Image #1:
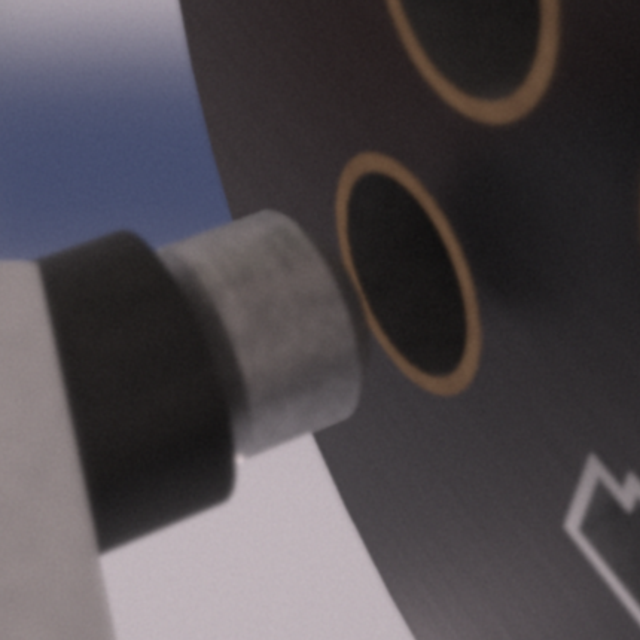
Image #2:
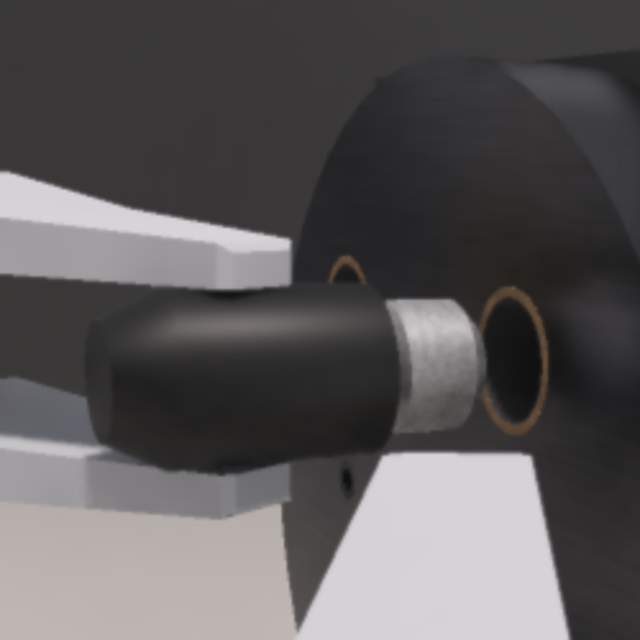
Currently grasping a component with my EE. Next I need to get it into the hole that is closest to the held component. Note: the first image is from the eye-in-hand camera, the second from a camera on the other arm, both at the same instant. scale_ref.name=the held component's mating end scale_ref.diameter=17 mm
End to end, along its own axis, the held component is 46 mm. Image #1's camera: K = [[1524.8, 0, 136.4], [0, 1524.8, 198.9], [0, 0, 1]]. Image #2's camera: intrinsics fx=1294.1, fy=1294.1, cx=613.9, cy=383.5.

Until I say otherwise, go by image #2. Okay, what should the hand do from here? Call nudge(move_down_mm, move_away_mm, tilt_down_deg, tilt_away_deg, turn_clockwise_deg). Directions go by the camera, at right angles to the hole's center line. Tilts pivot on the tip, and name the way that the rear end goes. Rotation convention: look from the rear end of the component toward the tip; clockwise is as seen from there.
nudge(0.1, 0.0, 0, 0, 0)
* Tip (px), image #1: [329, 304]
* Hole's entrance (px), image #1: [403, 274]
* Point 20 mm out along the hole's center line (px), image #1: [176, 361]
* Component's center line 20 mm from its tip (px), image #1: [94, 394]
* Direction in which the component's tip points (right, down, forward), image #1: [0.90, -0.31, 0.30]
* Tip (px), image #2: [465, 363]
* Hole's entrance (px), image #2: [510, 361]
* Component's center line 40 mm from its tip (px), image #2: [152, 379]
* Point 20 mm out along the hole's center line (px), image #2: [371, 368]
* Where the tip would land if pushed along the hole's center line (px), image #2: [510, 360]
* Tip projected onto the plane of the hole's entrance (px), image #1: [403, 275]
